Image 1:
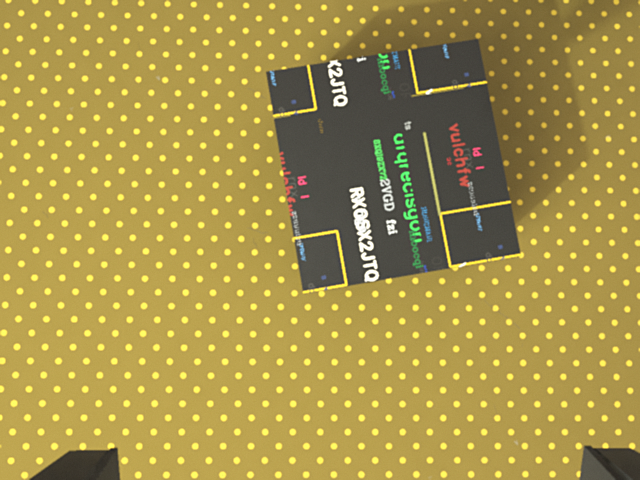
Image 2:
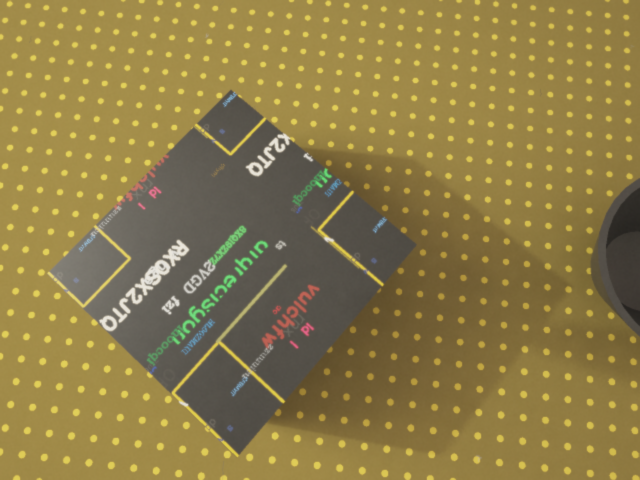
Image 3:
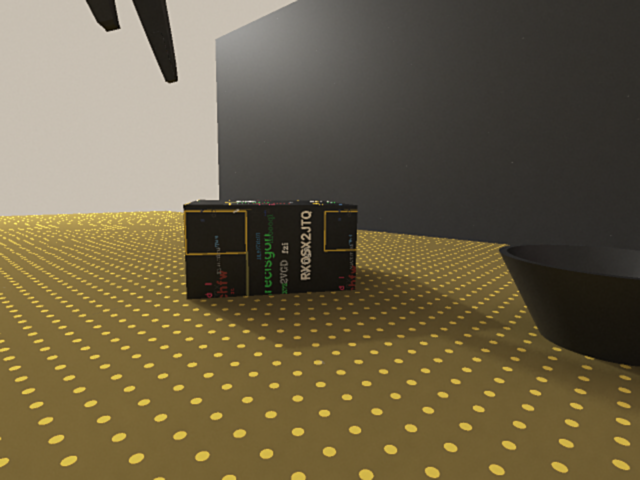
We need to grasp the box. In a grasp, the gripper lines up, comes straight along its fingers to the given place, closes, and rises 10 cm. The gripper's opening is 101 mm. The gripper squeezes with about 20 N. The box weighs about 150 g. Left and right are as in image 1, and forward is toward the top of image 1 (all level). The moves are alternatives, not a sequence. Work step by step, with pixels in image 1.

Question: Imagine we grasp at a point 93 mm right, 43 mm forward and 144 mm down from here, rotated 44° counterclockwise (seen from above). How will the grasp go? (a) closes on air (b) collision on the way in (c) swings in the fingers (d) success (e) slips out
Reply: Open fingertips: [431, 333] and [560, 205]
Their height above the table: 17 mm
Way in: clear.
Between the pads: nothing. They close 4 mm to the side of it.
Answer: a

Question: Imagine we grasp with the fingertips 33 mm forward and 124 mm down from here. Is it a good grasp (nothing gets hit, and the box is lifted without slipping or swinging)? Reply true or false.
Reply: Open fingertips: [226, 288] and [430, 289]
Their height above the table: 37 mm
Way in: clear.
The fingers overlap it by 18 mm from their tips.
They meet a corner or a slope.
That's too steep for friction to hold.
Answer: false

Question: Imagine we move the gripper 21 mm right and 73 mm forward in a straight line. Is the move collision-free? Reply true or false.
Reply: Path of the gripper's tip: [353, 463] to [442, 134]
Height above the table: 161 mm to 161 mm
Nothing is in the way.
Answer: true
